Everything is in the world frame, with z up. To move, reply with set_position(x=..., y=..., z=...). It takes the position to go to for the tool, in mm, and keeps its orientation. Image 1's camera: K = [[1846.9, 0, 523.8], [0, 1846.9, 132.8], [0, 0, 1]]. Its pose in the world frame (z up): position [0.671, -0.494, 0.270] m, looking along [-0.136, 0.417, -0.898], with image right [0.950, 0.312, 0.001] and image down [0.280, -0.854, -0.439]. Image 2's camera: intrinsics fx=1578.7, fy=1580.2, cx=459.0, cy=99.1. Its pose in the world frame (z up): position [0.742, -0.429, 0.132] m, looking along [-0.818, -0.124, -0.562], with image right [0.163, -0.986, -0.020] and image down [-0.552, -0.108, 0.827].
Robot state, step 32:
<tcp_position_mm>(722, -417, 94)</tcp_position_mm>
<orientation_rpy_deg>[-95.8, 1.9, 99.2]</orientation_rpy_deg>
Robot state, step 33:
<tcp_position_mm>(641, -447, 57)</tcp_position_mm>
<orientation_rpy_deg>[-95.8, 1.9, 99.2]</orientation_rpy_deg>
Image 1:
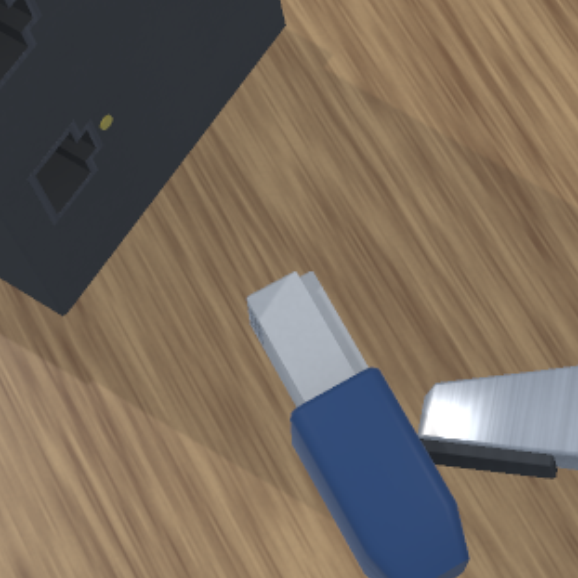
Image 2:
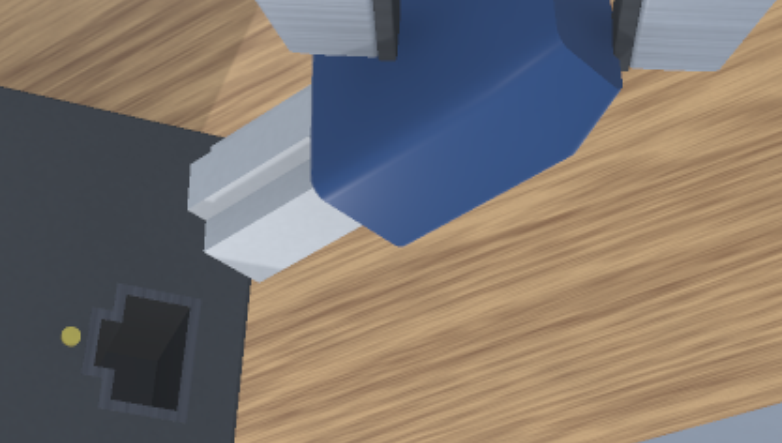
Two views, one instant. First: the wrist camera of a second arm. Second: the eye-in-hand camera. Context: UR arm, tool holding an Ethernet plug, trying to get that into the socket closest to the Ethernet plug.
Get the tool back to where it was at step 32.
set_position(x=722, y=-417, z=94)
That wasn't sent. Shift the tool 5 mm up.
set_position(x=641, y=-447, z=62)
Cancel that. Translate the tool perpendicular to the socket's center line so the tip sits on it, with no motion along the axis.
set_position(x=641, y=-447, z=57)
